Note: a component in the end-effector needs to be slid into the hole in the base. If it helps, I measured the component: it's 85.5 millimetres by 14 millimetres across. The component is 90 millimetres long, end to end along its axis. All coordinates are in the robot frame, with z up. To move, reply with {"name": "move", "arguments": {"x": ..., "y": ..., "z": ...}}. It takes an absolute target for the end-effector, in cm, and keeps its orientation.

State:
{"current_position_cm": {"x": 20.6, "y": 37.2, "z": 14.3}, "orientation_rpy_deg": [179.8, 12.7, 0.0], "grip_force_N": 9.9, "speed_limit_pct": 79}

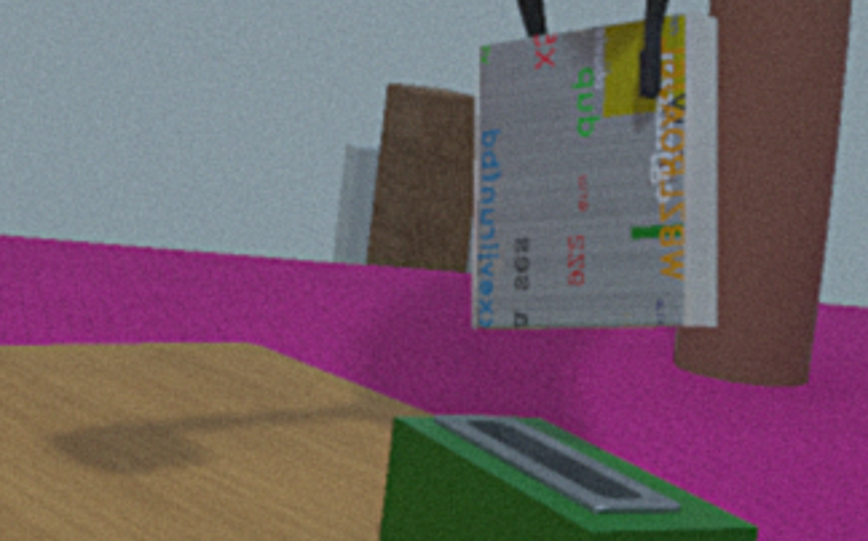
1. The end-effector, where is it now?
{"x": 20.6, "y": 37.2, "z": 14.3}
